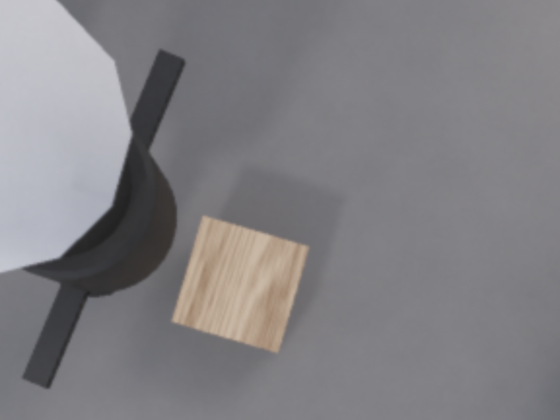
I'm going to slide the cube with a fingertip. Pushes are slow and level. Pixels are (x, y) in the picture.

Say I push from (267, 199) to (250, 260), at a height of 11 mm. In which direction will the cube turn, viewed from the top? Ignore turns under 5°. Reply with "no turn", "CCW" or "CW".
no turn
